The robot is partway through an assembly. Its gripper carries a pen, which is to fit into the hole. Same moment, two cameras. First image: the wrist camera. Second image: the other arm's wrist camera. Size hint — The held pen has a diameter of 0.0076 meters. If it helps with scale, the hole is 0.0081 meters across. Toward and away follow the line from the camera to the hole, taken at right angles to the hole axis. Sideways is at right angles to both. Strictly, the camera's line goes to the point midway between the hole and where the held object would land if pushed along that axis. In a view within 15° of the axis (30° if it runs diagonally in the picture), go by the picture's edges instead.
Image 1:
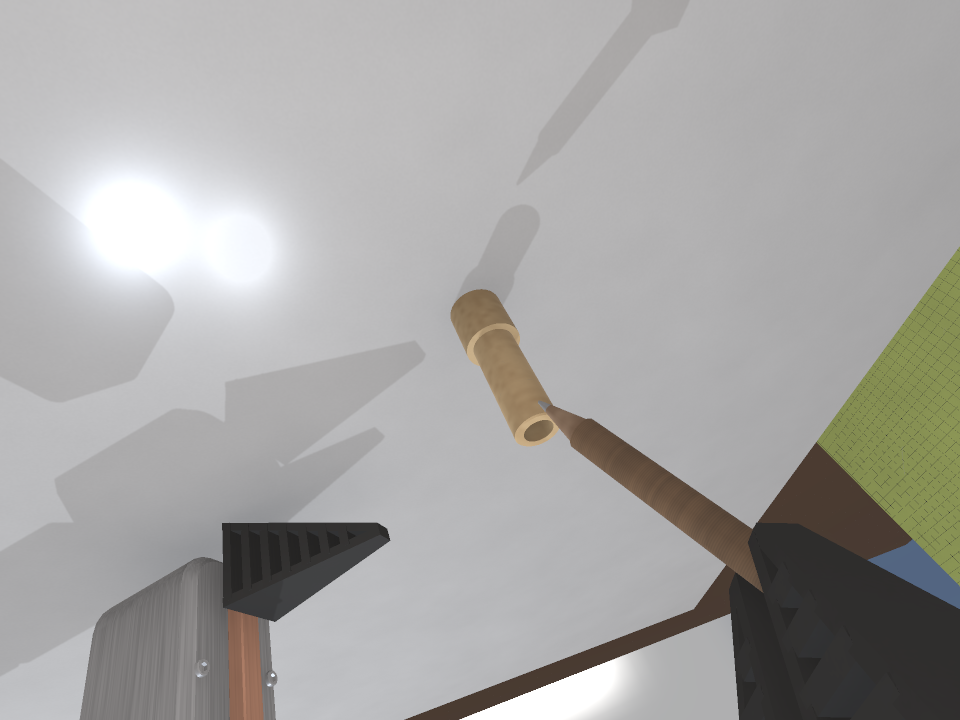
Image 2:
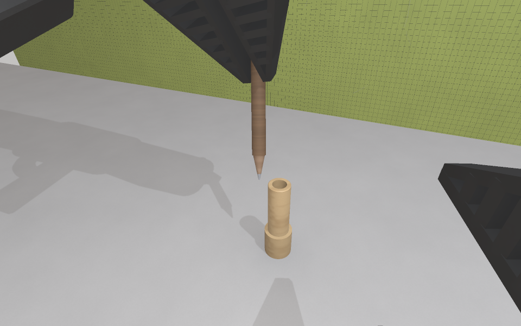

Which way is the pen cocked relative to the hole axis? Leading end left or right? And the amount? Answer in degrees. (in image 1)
21° left
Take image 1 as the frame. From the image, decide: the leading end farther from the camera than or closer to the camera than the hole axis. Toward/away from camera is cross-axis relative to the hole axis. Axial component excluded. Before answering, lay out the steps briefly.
Image 1: leading end at [538, 401], hole at [538, 430]
Image 2: leading end at [259, 179], hole at [279, 184]
Let g be the gap along the axis, d the offset away from image 1's camera, and s the offset to the right in image 1
s ≈ 3.4 mm
In image 1 it looks -6.0 mm out along the axis: 0.84 g + 0.55 d - 0.01 s = -6.0
In image 2 it looks -11.3 mm across the axis (right is positive): 1.0 d - 0.02 s = -11.3
Solving: g = 0.3 mm, d = -11.2 mm
Final answer: closer
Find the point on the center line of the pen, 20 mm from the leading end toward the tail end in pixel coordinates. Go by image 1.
[603, 448]
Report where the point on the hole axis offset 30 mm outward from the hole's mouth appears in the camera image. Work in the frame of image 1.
[594, 536]
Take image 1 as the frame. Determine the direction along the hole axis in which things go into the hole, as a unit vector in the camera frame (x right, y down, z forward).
[-0.32, -0.66, 0.69]
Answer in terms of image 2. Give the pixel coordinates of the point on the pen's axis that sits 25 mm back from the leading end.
[258, 134]
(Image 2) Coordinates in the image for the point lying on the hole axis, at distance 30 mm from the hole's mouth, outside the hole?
[281, 134]
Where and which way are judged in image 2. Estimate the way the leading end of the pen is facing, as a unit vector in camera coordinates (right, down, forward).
[0.01, 0.98, 0.20]
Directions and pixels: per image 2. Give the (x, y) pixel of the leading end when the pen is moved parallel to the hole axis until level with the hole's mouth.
[259, 180]
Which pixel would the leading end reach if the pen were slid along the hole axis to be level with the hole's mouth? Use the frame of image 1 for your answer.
[538, 400]
